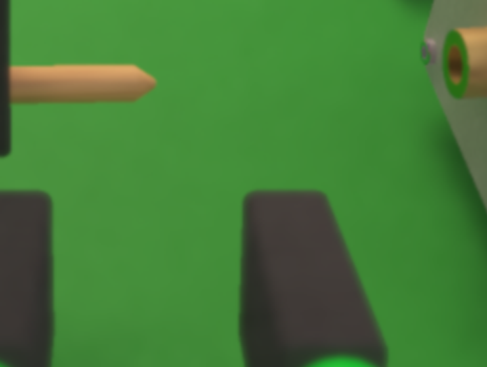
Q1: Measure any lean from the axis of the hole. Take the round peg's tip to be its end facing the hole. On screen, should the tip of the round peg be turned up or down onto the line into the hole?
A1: up

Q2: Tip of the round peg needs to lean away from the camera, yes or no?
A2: No
